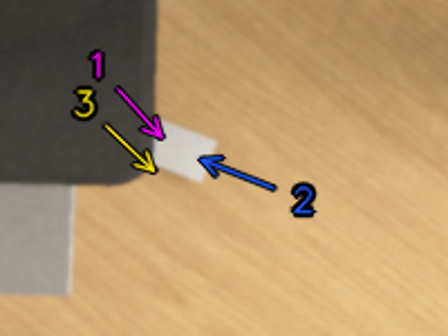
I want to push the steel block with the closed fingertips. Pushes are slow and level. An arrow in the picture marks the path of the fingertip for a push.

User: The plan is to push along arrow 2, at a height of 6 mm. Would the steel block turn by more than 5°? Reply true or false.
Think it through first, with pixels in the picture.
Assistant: The push goes from [273, 187] to [201, 159].
In the picture, it goes mostly left.
The center of mass is at [172, 148].
The push's line passes through the center of mass.
Pushing left, through the center of mass, slides it with almost no turn.
Answer: false
